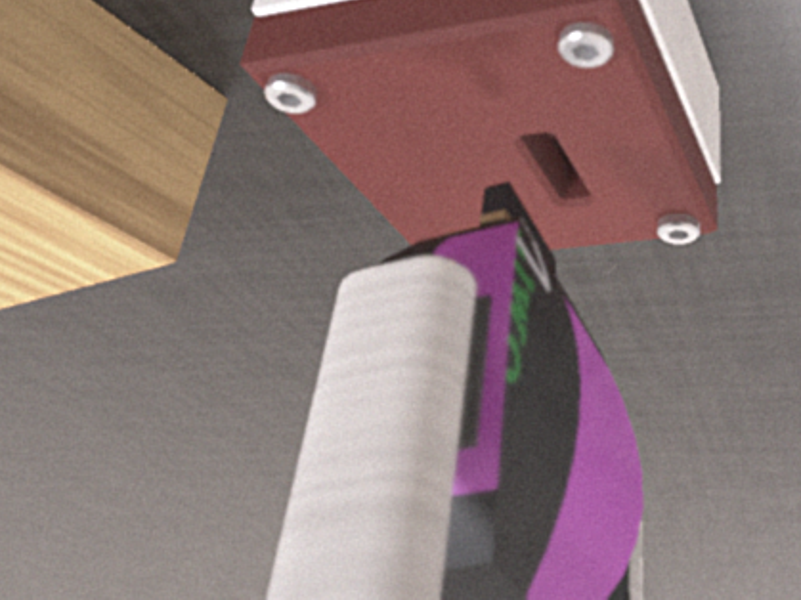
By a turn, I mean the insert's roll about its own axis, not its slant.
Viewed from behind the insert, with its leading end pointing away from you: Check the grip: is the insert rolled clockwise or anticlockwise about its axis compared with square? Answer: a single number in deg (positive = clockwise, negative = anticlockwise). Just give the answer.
0
